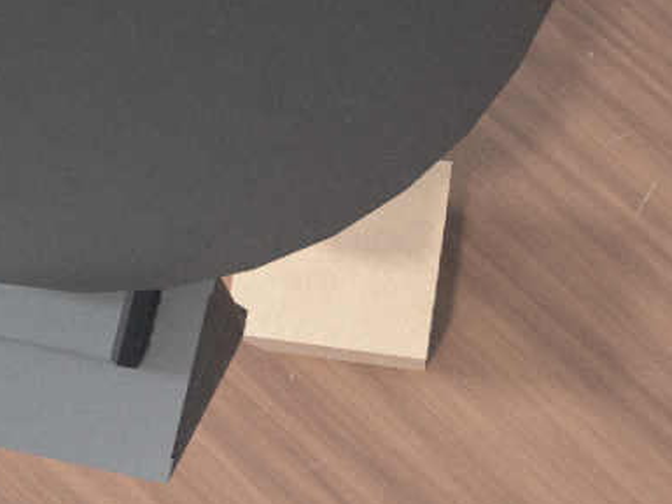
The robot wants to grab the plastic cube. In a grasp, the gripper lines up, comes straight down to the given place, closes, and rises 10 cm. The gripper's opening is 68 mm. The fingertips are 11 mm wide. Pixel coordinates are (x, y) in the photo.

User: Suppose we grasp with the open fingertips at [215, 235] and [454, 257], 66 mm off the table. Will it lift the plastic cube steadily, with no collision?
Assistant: No
